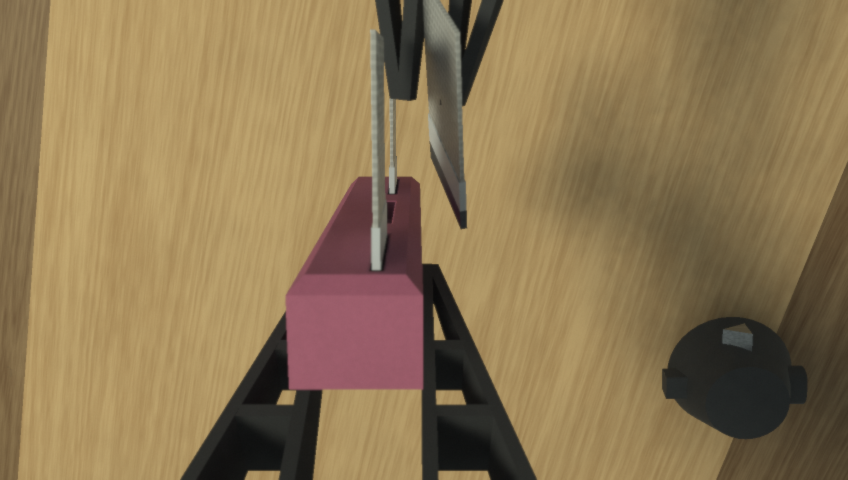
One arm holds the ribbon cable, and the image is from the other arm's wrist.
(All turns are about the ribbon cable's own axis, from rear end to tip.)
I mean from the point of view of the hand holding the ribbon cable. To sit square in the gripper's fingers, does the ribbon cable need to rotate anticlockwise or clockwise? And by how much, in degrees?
Clockwise, 26°
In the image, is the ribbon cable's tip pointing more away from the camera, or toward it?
Away
